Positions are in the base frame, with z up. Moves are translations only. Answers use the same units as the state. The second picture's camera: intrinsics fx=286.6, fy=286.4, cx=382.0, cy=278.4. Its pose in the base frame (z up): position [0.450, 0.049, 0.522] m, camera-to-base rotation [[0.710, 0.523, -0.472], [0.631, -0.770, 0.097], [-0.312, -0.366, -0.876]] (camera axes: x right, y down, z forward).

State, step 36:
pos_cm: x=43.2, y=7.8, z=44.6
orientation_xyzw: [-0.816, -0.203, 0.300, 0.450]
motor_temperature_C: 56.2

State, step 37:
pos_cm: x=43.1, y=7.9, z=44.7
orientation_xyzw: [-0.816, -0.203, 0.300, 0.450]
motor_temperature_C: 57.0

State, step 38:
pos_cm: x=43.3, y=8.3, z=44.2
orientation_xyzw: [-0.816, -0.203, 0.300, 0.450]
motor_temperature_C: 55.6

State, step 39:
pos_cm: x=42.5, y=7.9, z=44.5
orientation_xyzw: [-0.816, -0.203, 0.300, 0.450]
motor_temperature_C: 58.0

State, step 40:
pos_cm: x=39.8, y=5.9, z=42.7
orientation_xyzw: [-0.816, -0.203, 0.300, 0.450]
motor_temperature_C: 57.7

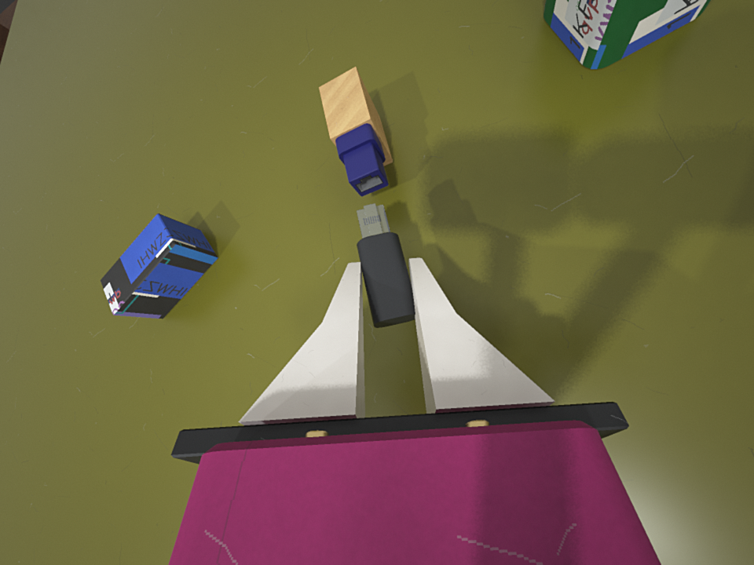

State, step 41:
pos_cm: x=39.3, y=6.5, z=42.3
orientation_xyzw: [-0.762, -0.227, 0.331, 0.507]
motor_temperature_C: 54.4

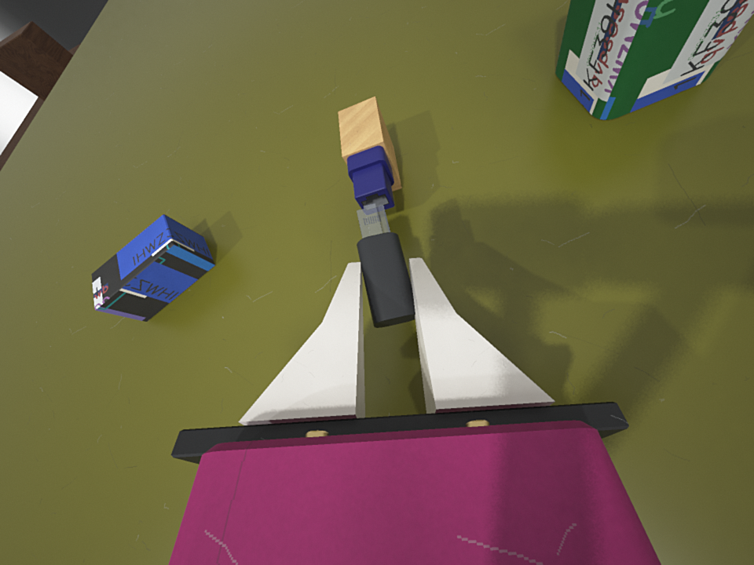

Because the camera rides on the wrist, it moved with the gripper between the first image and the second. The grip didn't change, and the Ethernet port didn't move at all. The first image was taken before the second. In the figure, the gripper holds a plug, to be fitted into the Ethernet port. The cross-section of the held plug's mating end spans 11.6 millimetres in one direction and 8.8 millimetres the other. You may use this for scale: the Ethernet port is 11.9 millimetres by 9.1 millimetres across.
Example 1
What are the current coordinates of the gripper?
x=39.3, y=6.5, z=42.3
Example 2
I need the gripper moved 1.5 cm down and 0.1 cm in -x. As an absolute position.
x=39.2, y=6.5, z=40.8
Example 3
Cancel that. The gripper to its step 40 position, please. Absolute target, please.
x=39.8, y=5.9, z=42.7
